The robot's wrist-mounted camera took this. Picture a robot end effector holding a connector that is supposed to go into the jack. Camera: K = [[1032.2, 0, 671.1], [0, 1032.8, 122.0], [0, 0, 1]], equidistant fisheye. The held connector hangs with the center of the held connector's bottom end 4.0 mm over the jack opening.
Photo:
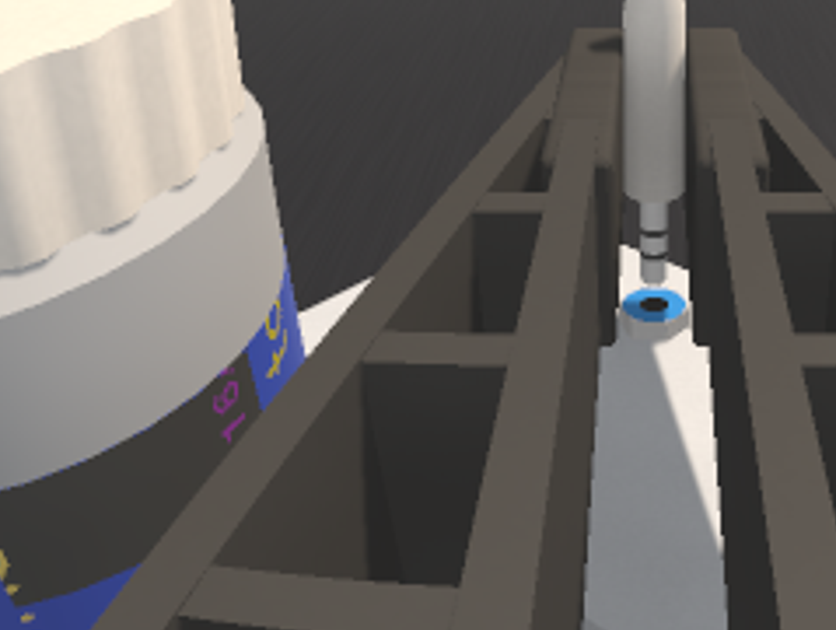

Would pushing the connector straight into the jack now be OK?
Yes. It's lined up and straight, so guide it straight in.
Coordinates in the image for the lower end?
(653, 281)
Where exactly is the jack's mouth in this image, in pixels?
(653, 304)
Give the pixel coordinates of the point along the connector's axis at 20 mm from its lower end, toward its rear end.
(654, 148)
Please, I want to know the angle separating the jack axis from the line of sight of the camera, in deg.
57
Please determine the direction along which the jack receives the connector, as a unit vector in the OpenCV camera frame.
[-0.01, 0.92, 0.38]
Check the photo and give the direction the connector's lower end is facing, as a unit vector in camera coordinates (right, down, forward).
[-0.01, 0.93, 0.38]
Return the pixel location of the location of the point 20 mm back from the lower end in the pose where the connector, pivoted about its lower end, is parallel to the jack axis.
(653, 148)
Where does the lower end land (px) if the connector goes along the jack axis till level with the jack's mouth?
(653, 305)
